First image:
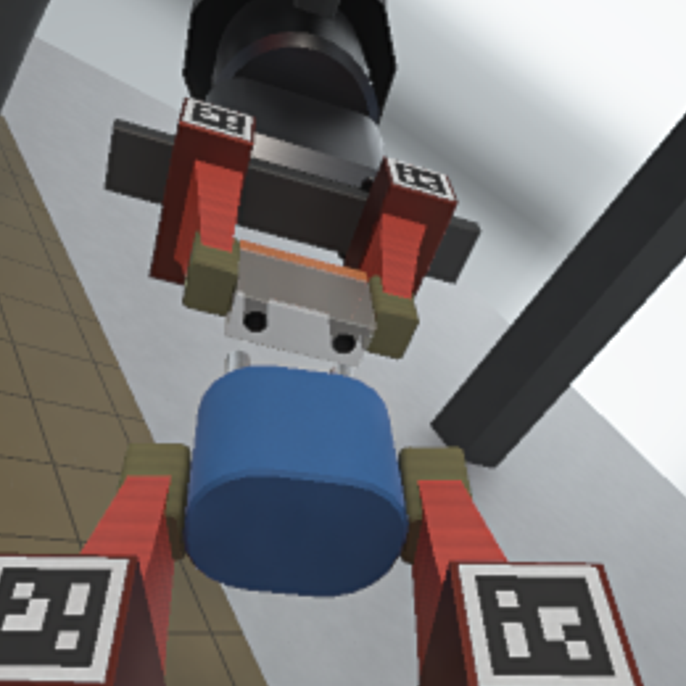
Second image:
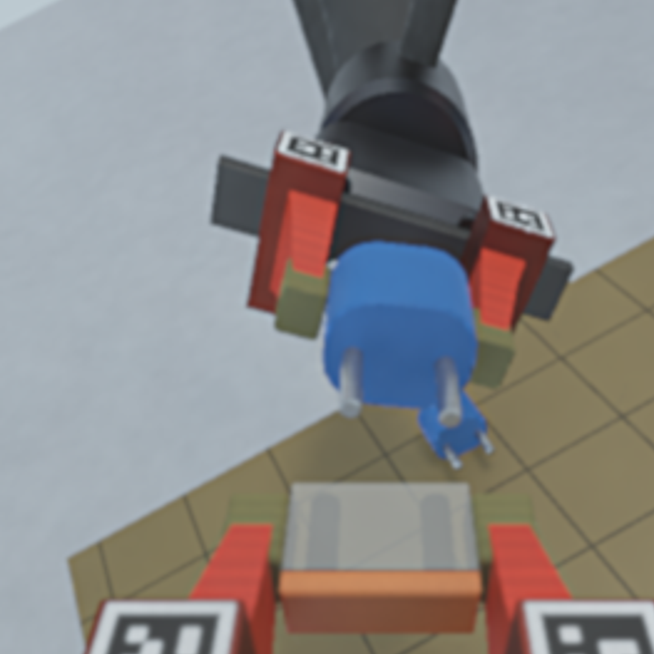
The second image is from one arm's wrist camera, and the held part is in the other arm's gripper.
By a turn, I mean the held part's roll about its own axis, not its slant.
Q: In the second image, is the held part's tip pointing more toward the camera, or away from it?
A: toward
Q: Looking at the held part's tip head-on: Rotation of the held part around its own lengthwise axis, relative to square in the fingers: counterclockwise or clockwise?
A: counterclockwise
